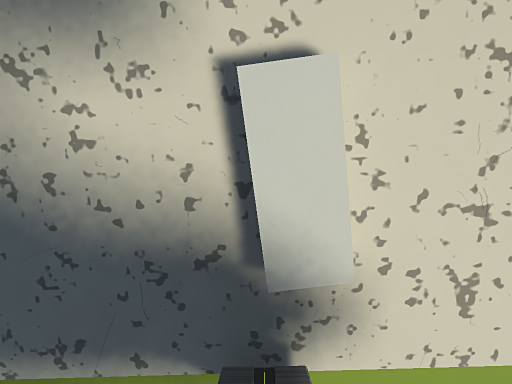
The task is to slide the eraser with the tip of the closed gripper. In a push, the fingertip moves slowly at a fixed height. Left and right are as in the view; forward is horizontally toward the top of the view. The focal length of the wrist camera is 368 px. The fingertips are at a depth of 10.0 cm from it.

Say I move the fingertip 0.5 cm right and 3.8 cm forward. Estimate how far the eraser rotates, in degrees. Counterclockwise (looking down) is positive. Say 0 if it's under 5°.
0
